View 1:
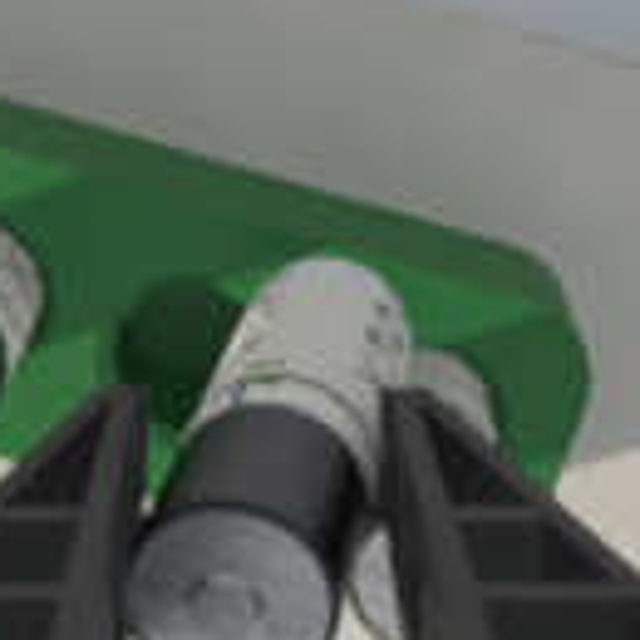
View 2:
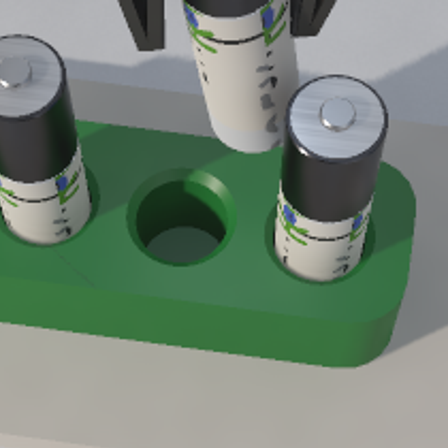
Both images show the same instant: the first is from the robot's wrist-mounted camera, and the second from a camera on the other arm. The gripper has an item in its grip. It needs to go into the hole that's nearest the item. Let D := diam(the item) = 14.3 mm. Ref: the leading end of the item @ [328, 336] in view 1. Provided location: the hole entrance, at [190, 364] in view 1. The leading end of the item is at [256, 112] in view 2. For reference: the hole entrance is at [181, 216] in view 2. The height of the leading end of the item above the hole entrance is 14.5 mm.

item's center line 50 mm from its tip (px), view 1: [228, 604]
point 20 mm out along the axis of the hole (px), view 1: [175, 444]
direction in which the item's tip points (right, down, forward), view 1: [0.17, -0.39, 0.91]
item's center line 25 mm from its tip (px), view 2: [238, 12]
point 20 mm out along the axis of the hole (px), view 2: [177, 148]
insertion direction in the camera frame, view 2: [0.00, 0.29, 0.96]
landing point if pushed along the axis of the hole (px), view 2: [254, 163]
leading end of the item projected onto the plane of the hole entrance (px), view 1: [328, 284]

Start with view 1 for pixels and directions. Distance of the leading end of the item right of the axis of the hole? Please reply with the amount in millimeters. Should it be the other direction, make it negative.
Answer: 12.3

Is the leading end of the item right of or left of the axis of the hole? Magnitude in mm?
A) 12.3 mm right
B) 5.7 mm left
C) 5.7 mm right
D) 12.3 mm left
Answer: A

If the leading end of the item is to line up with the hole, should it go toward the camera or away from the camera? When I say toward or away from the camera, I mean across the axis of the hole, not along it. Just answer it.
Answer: away

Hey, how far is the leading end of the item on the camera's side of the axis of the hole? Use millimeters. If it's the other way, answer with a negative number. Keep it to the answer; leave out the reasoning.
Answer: 9.2

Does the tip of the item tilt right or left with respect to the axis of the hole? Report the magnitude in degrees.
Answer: right, 7 degrees

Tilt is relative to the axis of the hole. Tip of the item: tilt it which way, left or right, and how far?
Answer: 7° to the left

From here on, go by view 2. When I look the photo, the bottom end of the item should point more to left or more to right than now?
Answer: left

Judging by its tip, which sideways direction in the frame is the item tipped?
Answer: Right
